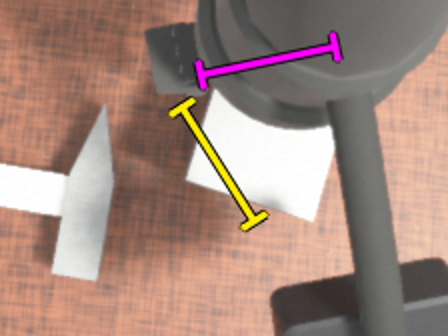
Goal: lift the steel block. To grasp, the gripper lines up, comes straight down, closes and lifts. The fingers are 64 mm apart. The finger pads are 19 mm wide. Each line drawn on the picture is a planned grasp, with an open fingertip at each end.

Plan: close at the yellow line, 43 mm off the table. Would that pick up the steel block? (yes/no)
no
